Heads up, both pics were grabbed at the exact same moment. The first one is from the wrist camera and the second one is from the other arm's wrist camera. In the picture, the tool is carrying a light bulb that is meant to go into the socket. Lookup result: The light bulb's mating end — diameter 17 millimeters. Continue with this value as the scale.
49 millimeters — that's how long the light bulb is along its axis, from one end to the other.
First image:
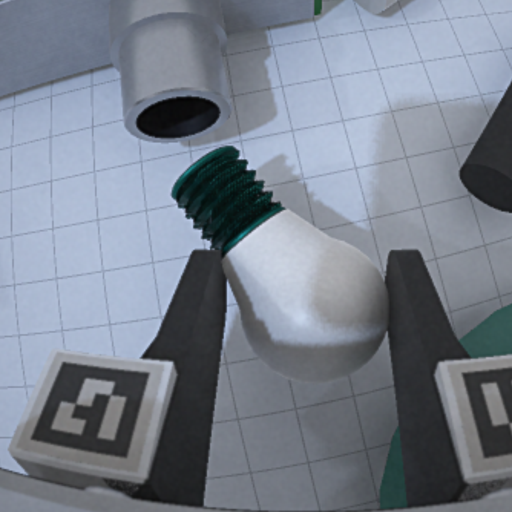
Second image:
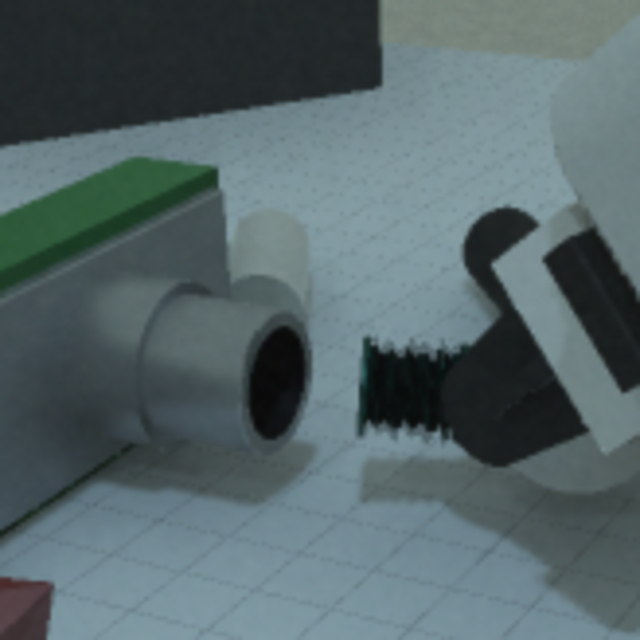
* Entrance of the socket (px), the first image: [178, 118]
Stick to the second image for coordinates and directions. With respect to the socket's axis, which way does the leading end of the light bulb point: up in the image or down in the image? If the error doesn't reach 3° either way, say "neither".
Down
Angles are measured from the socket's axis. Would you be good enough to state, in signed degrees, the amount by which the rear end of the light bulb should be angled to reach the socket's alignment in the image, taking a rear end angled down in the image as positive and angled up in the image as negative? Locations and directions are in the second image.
+6°
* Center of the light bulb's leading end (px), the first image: [202, 171]
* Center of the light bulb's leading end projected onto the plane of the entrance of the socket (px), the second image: [288, 374]
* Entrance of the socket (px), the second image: [277, 383]
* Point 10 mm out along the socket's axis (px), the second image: [332, 393]
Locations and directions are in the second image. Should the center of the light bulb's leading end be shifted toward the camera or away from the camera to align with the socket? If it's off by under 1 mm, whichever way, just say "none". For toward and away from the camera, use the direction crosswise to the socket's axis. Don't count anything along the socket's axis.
Toward
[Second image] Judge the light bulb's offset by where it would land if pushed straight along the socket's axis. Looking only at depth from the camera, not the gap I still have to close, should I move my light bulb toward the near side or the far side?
Toward the near side.
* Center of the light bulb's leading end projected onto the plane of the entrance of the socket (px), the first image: [193, 114]
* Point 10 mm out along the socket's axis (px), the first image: [184, 161]
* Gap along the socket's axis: 13 mm
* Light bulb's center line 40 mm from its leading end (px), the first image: [330, 328]
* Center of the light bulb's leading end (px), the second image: [359, 386]
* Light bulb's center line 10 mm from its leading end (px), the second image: [422, 391]
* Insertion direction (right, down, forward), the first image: [-0.24, -0.90, 0.35]
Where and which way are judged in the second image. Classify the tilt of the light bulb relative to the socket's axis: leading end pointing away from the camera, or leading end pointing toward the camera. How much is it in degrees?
Toward, 26°
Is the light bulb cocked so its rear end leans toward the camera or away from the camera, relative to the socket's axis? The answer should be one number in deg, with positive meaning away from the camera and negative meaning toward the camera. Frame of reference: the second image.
26
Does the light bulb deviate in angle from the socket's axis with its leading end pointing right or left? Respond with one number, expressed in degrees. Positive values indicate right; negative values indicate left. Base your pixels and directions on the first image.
-27
